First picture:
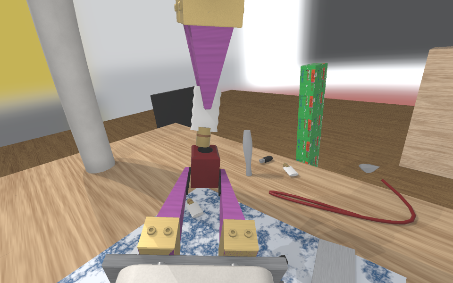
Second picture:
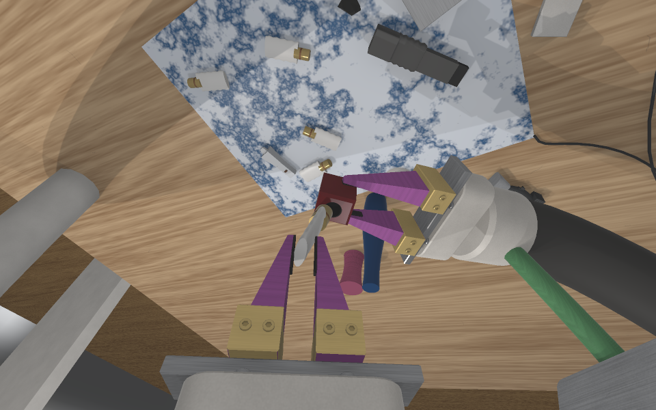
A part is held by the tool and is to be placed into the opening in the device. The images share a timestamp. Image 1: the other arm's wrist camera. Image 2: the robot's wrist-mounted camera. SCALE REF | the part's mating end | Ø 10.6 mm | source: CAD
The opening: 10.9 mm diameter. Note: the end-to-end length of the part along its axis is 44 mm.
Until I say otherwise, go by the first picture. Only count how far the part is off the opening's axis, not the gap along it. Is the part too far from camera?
Yes
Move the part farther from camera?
No
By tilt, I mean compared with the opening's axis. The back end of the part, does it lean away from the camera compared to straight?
Yes
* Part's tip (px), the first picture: [202, 145]
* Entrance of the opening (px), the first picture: [205, 149]
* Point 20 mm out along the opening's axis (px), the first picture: [206, 124]
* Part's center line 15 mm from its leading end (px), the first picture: [204, 126]
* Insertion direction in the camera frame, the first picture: [-0.08, 0.92, 0.39]
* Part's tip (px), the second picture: [324, 211]
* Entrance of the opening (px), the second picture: [332, 210]
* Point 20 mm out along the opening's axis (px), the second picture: [329, 230]
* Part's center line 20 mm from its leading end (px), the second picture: [314, 228]
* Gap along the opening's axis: 1.2 mm
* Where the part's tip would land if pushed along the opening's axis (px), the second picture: [324, 210]
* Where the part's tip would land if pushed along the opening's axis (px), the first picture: [202, 147]
